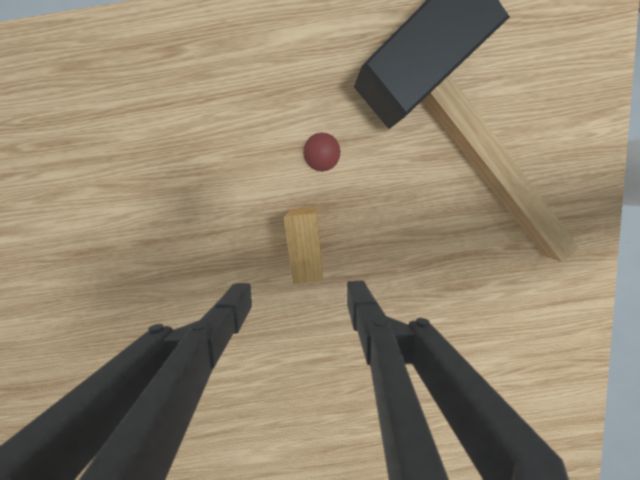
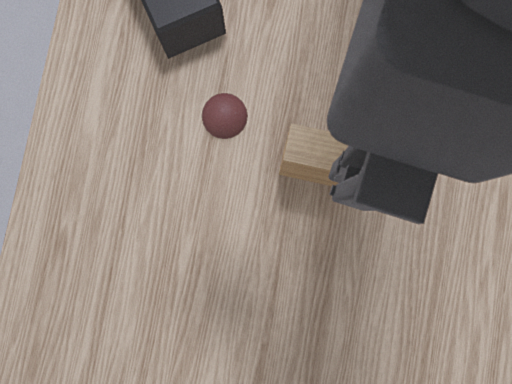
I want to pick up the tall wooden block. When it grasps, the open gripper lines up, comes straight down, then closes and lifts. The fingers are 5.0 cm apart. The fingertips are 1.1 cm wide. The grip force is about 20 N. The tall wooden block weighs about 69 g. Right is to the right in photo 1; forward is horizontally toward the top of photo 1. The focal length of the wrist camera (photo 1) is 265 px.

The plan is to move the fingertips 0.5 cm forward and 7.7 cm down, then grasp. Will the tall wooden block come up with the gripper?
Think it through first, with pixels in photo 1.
Open fingertips: [273, 251] and [335, 250]
Their height above the table: 8.2 cm
Way in: clear.
Between the pads: nothing. They close 0.8 cm short of it.
Answer: No.

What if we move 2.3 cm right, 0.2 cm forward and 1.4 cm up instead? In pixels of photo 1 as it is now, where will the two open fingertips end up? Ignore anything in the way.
[293, 303] and [399, 301]

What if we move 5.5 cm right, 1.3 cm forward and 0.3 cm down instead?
[356, 268] and [450, 266]

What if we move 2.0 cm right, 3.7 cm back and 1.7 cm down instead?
[294, 341] and [375, 339]

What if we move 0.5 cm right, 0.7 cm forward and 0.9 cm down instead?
[264, 276] and [354, 274]
